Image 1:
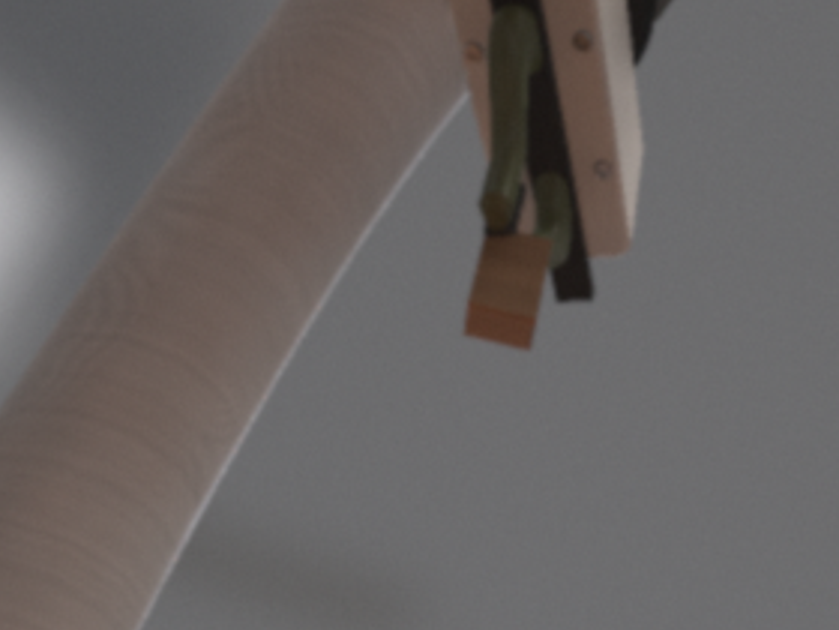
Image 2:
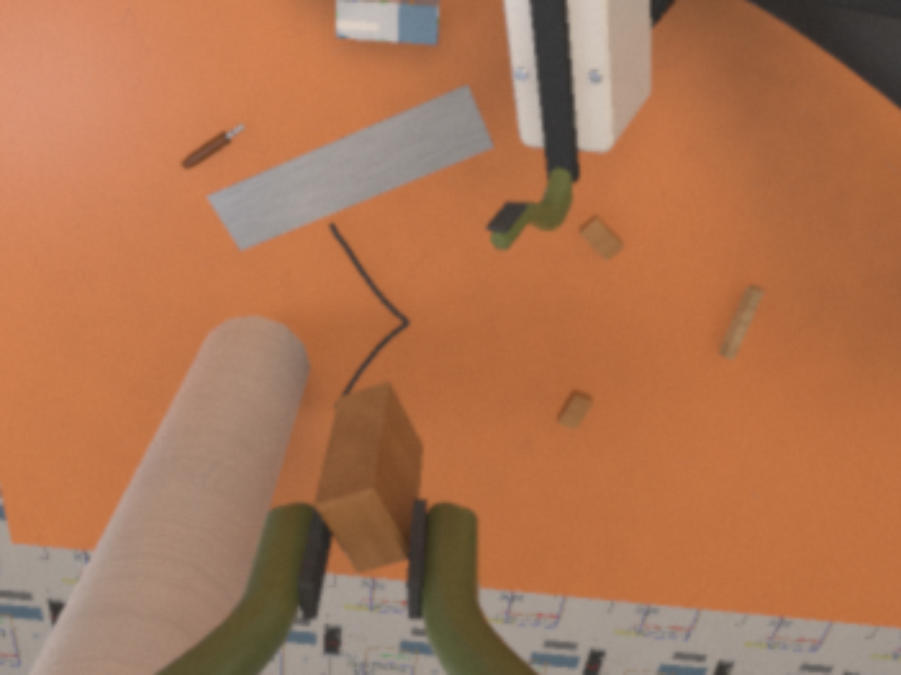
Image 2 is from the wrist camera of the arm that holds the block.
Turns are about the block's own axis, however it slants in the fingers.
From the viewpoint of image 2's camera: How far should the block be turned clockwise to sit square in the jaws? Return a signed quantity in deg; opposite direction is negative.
21
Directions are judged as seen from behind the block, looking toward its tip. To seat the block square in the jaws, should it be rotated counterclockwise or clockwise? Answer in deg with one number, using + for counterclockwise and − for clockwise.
-21
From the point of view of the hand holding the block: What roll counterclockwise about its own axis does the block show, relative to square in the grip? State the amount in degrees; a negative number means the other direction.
21
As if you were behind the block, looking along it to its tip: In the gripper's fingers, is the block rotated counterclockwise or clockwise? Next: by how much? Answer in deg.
21 degrees counterclockwise
